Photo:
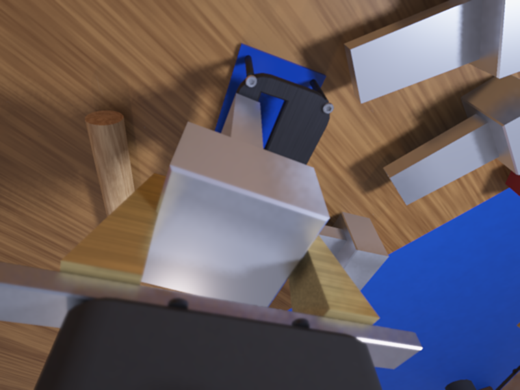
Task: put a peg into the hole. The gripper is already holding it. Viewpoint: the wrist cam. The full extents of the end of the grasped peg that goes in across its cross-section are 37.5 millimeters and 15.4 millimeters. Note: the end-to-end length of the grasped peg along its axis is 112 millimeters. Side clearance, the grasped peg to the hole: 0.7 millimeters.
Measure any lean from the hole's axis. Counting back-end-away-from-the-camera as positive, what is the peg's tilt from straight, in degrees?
-2.8 degrees

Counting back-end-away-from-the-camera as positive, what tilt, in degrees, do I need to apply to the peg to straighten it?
2.8 degrees

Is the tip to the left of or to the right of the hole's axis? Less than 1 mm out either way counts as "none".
Left

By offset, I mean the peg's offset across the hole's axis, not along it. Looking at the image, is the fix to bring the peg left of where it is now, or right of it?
The fix is to bring it right.

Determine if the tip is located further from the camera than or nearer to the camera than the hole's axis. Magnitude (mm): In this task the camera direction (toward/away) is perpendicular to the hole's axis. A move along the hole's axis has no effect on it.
3 mm nearer

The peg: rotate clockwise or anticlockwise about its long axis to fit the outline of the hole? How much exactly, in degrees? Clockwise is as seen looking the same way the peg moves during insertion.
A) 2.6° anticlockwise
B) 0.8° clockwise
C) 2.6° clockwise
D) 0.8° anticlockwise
A

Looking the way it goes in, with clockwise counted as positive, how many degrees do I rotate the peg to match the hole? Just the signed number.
-2.6

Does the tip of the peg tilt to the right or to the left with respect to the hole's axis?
Right

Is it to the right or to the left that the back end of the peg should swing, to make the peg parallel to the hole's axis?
Right
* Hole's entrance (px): (263, 125)
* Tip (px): (237, 125)
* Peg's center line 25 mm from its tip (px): (235, 142)
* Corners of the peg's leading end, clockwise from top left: (236, 93), (259, 102), (238, 153), (216, 146)
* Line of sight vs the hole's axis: 25.6°
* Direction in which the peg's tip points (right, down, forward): [-0.02, -0.57, 0.82]
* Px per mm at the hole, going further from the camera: 1.4
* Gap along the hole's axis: 2 mm
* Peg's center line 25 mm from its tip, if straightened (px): (237, 144)
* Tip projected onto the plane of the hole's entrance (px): (237, 123)
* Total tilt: 3.5°
